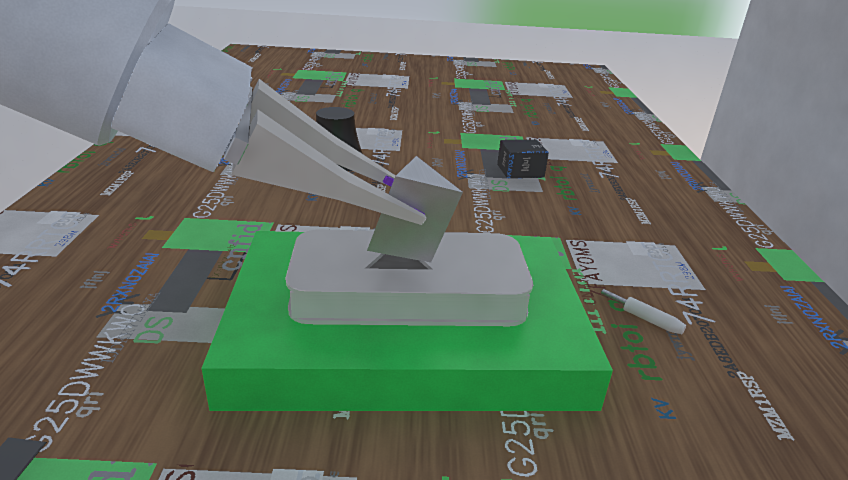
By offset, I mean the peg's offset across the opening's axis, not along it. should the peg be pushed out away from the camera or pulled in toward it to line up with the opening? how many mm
pushed out away from the camera, 8.2 mm
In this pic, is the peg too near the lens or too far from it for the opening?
Too near
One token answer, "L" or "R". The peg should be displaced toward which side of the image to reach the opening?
R
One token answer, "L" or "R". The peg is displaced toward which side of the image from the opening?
L
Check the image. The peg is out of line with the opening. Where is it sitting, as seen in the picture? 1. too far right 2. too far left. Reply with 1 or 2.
2
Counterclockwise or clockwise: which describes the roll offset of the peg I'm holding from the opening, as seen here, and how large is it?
Counterclockwise, 10.7°.
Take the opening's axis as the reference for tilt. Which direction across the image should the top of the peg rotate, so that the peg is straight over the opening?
Left
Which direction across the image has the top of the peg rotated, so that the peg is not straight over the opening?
Right
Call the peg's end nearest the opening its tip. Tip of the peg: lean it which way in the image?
Right
